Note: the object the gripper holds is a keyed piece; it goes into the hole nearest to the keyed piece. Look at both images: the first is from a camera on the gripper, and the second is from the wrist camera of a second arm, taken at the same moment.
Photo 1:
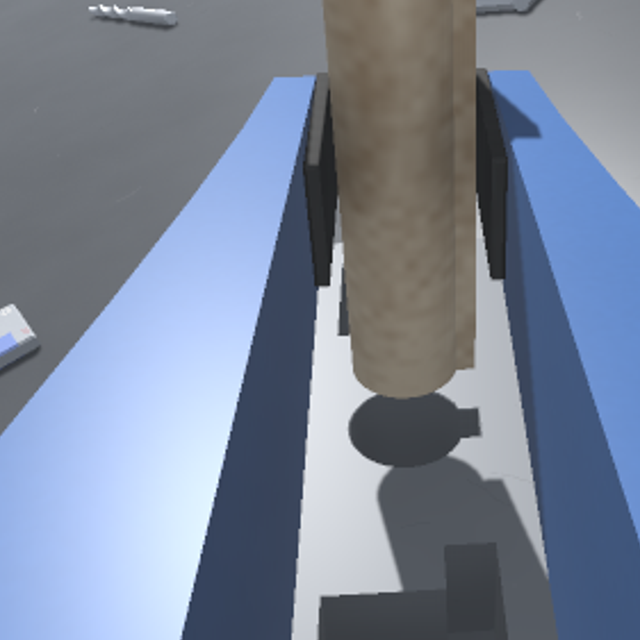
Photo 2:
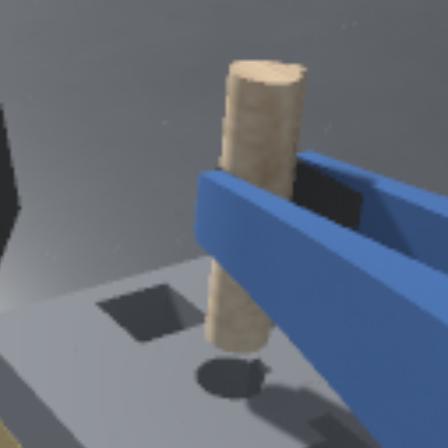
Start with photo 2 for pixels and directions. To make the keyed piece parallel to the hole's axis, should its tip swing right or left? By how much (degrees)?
0°
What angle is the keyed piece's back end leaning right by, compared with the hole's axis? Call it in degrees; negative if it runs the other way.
0
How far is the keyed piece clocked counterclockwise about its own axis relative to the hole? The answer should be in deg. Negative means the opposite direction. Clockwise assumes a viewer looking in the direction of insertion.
0
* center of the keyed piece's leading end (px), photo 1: x=405, y=363
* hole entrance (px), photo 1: x=406, y=425
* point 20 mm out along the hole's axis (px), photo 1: x=401, y=304
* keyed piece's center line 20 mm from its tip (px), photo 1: x=399, y=229
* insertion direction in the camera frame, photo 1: [0.00, 0.85, 0.53]
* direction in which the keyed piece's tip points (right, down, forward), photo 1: [0.00, 0.85, 0.53]
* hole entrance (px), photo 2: x=231, y=377
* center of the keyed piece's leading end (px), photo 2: x=237, y=335
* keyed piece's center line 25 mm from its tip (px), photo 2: x=248, y=229
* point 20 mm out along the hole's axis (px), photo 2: x=240, y=298
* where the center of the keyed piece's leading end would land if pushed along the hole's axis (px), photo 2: x=232, y=377
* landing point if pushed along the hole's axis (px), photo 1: x=408, y=426
